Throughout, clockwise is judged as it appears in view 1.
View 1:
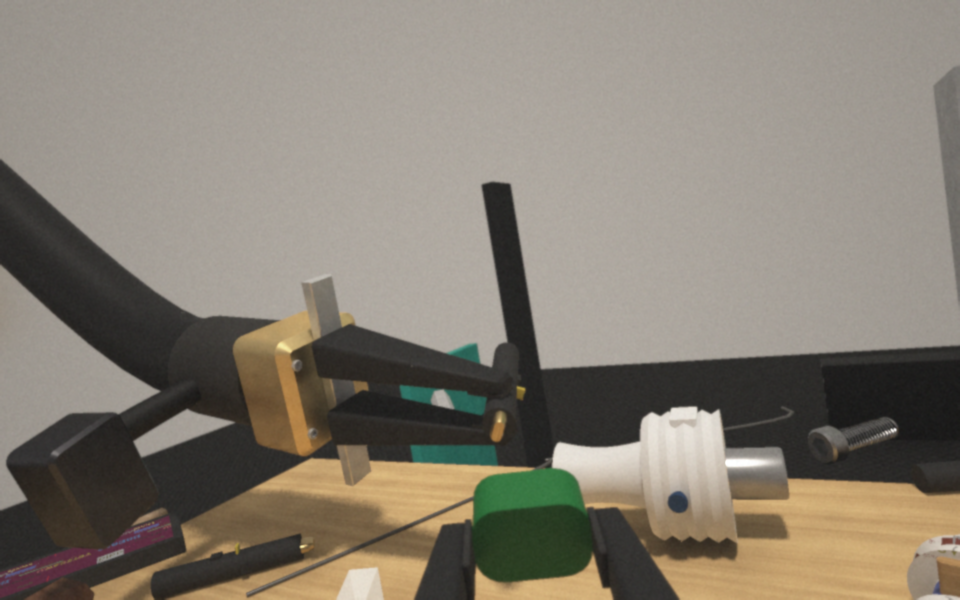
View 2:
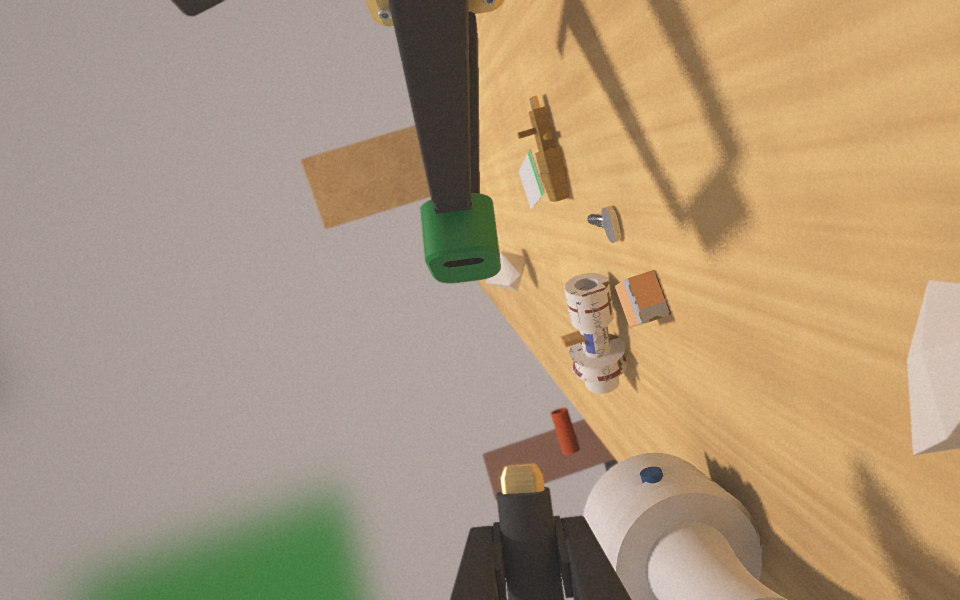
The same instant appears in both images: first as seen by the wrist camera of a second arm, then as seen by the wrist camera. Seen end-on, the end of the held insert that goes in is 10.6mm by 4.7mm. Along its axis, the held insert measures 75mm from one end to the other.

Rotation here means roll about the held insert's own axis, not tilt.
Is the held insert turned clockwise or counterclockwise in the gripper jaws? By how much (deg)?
clockwise, 20 degrees
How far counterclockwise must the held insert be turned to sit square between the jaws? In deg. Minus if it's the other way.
20
